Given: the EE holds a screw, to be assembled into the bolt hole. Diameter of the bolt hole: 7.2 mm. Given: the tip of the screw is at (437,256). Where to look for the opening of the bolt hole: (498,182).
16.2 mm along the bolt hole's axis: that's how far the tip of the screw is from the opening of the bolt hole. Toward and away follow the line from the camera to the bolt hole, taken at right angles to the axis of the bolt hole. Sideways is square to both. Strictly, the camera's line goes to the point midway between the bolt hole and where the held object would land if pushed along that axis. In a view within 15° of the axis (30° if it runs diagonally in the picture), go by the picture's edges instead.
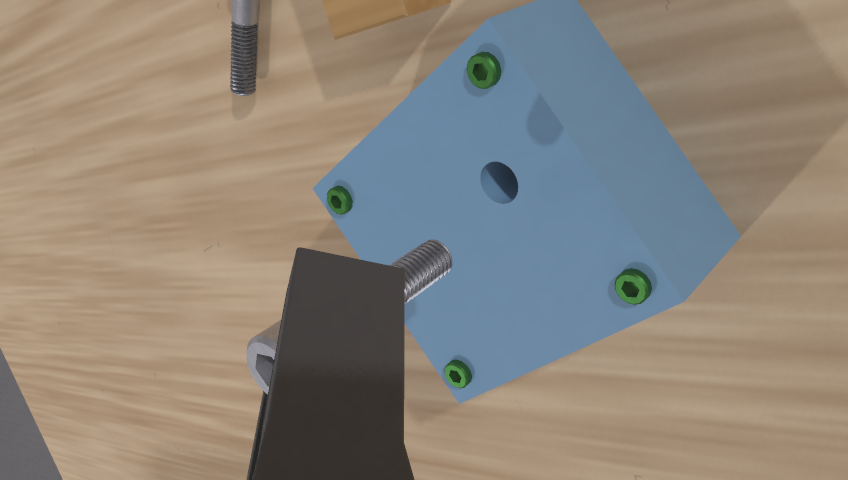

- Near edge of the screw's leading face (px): (449,249)
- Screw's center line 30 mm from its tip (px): (297,352)
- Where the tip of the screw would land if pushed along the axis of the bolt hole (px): (495,216)
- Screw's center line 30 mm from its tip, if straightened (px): (297,351)
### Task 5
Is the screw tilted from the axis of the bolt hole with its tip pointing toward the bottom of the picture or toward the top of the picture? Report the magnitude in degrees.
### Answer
0 degrees
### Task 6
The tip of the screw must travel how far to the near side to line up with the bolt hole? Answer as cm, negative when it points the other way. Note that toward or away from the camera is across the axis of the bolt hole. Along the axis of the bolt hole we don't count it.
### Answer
0.4
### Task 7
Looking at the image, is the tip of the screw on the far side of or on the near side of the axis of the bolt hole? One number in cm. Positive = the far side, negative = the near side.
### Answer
0.4
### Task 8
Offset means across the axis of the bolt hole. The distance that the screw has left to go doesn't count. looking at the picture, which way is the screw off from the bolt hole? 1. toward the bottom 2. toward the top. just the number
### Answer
1
